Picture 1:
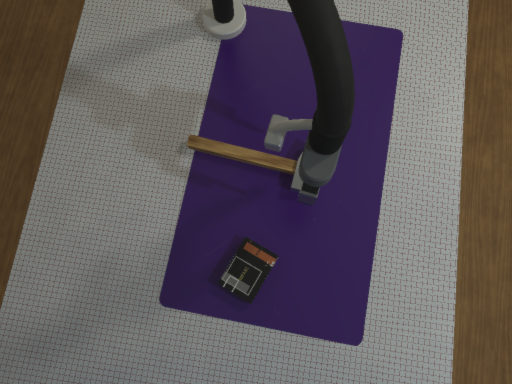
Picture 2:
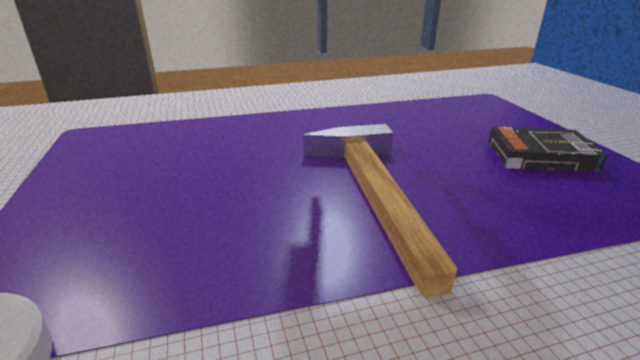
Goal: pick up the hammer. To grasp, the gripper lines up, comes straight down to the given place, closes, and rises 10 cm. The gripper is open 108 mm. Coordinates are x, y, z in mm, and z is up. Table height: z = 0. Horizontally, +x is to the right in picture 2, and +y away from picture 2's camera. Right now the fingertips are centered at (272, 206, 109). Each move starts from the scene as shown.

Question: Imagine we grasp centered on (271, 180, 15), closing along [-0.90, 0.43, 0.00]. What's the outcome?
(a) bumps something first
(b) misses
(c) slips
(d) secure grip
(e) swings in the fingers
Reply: d

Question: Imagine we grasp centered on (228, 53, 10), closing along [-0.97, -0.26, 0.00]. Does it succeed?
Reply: No.

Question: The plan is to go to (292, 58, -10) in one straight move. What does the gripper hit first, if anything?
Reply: The table

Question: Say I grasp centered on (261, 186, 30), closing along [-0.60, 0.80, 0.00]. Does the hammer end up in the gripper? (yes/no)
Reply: no

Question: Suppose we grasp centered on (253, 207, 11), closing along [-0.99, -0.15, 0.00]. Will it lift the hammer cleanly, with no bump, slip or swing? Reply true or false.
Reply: false

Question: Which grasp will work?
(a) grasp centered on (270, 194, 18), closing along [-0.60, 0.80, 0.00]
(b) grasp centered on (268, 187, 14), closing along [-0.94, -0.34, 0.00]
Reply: (a)
